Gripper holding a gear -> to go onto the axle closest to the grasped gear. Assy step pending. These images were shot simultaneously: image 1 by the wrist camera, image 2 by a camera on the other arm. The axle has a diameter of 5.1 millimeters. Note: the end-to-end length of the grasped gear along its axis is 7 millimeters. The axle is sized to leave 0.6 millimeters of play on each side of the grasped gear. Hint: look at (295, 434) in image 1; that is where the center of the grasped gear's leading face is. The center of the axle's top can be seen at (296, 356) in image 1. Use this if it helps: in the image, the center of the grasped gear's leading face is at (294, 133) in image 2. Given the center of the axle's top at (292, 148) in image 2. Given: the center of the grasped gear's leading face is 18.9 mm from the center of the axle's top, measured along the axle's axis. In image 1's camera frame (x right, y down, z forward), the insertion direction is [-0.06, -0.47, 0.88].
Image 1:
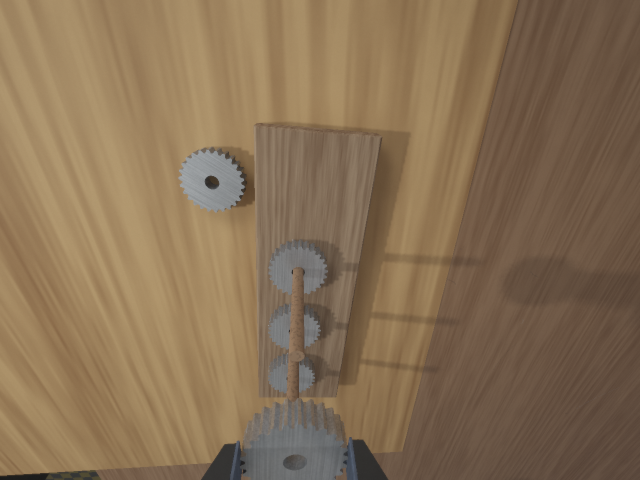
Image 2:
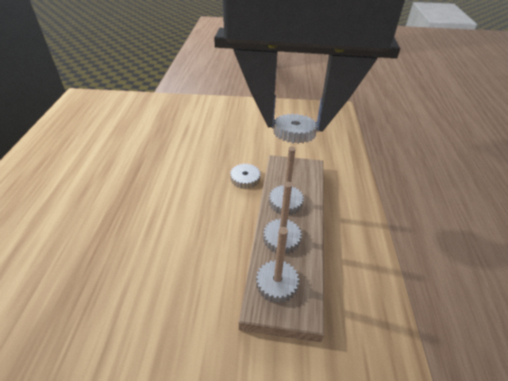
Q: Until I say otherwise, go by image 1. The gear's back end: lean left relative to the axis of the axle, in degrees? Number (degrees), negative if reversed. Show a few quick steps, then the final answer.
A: Leading end at (295, 434)
10 mm back along its center line: (295, 474)
If it were straight, that would be at (294, 477)
The difference has a component of 0.5 px right
At about 4.06 px/mm, that's 0.5 / 4.06 = 0.1 mm
Its back end leans asin(0.1 / 10) = 1° that way, so its leading end points left
Answer: -1

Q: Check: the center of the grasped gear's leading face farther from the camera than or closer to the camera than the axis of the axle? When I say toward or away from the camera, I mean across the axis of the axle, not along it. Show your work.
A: Image 1: leading end at (295, 434), axle at (296, 356)
Image 2: leading end at (294, 133), axle at (292, 148)
Let g be the gap along the axis, d the offset away from image 1's camera, and s the offset to the right in image 1
s ≈ 0.0 mm
In image 1 it looks 20.2 mm out along the axis: 0.76 g + 0.65 d = 20.2
In image 2 it looks 10.0 mm out along the axis: 0.81 g - 0.59 d + 0.02 s = 10.0
Solving: g = 18.9 mm, d = 9.0 mm
Answer: farther

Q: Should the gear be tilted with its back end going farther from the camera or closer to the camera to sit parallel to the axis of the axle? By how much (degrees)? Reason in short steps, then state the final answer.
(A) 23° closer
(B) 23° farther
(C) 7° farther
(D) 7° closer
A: If it were straight, the gear would be seen about 62° from end-on
It's seen about 55° from end-on
Its back end leans 62 - 55 = 7° closer to the camera, so its leading end points farther from the camera
Answer: C
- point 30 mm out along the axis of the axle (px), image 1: (294, 463)
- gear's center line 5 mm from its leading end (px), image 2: (295, 126)
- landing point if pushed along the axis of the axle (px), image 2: (291, 156)
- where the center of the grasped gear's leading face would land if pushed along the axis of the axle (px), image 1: (296, 374)
